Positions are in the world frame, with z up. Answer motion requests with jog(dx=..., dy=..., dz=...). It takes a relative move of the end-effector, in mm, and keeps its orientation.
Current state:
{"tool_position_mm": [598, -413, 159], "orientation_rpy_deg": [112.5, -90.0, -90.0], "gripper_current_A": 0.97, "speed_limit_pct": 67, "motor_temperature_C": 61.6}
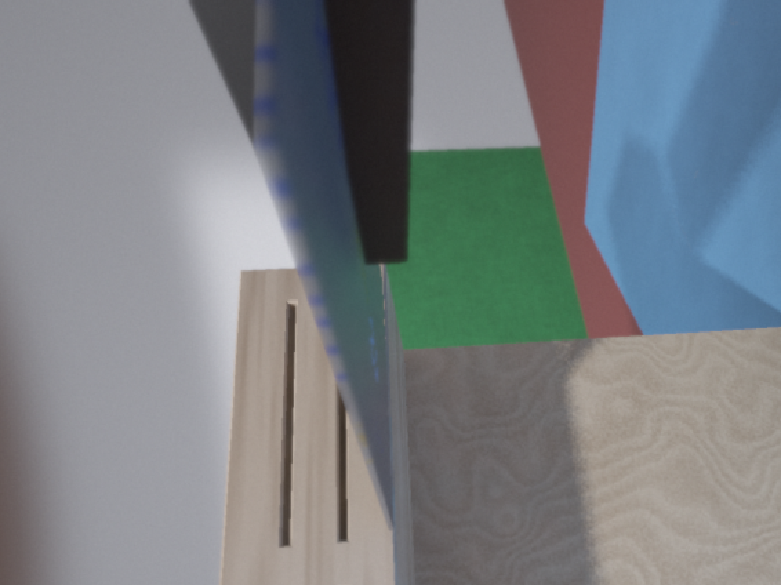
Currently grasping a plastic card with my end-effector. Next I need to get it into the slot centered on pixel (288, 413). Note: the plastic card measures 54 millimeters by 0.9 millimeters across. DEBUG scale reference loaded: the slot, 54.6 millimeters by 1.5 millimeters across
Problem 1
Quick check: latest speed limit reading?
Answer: 67%
